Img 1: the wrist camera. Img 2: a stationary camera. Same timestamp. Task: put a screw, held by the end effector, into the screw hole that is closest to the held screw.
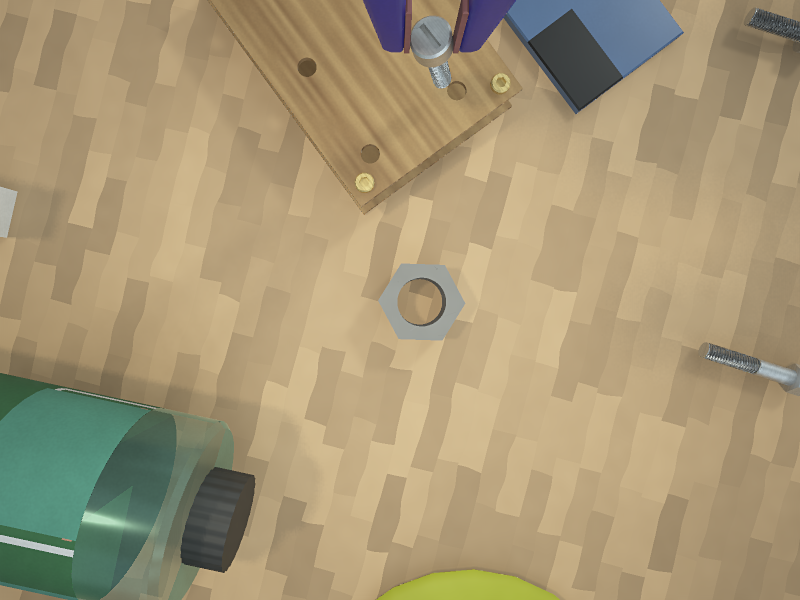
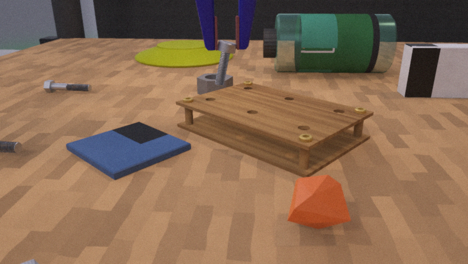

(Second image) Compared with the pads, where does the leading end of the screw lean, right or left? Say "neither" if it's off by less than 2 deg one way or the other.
left
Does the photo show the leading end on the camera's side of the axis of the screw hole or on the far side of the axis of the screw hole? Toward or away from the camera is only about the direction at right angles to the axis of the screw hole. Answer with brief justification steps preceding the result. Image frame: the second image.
The second image: leading end at (219,84), screw hole at (210,99)
The first image: leading end at (442,79), screw hole at (456,90)
Let g be the gap along the axis, d the offset away from the second image's camera, and s the offset to the right in the second image
s ≈ 5.7 mm
In the second image it looks 9.1 mm out along the axis: 0.95 g + 0.3 d = 9.1
In the first image it looks 1.8 mm out along the axis: 0.4 g - 0.9 d - 0.16 s = 1.8
Solving: g = 9.2 mm, d = 1.1 mm
Answer: far side
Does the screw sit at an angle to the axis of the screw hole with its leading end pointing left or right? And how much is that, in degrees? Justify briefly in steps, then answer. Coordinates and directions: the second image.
Leading end at (219,84)
20 mm back along its center line: (225,53)
If it were straight, that would be at (218,52)
The difference has a component of 6.9 px right
At about 1.64 px/mm, that's 6.9 / 1.64 = 4.2 mm
Its upper end leans asin(4.2 / 20) = 12° that way, so its leading end points left
Answer: 12 deg left
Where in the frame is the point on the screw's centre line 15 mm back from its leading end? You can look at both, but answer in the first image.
(435,57)
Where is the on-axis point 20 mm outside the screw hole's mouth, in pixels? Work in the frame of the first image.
(465,62)
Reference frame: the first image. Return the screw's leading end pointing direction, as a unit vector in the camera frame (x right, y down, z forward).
[0.21, 0.00, 0.98]
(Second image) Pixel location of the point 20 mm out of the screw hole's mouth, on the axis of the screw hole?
(209,68)
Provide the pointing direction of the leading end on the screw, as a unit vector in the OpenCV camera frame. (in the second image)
[-0.21, 0.92, 0.33]
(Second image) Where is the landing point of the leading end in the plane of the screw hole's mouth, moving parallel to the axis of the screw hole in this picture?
(219,98)
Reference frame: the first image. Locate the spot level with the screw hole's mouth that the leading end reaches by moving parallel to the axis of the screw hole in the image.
(439,91)
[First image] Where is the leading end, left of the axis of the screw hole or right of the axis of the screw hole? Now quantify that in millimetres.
5.5 mm left
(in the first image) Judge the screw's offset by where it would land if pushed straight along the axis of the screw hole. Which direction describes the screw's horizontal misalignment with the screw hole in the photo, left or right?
Left
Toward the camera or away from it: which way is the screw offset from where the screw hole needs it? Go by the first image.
Toward
